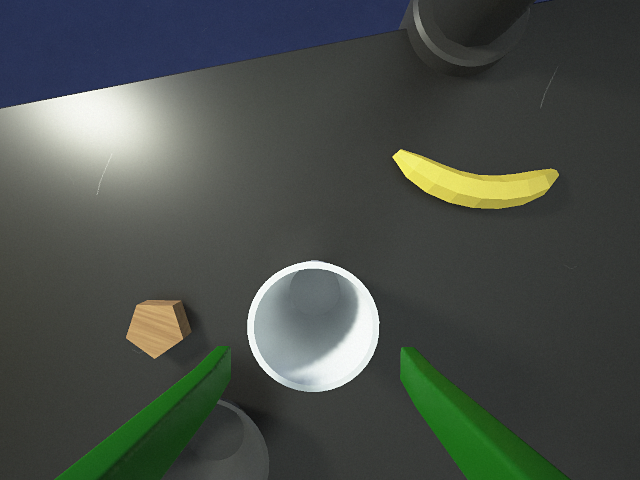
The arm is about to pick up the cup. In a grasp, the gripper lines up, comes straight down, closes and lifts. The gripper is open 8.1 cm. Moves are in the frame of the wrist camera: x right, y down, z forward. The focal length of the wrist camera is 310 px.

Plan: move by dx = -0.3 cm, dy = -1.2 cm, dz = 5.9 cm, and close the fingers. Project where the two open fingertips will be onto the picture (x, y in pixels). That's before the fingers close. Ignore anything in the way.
[252, 309] and [373, 310]

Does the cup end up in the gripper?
Yes.

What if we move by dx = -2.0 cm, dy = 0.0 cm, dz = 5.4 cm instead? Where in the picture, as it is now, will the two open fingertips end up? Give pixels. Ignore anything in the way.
[224, 330] and [348, 330]
